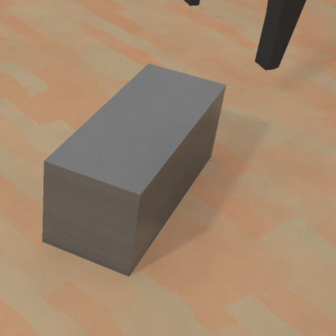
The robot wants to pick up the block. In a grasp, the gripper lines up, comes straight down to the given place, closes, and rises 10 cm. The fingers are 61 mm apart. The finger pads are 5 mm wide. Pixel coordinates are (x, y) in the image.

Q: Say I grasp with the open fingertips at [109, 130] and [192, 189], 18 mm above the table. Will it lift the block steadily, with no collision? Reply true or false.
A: true
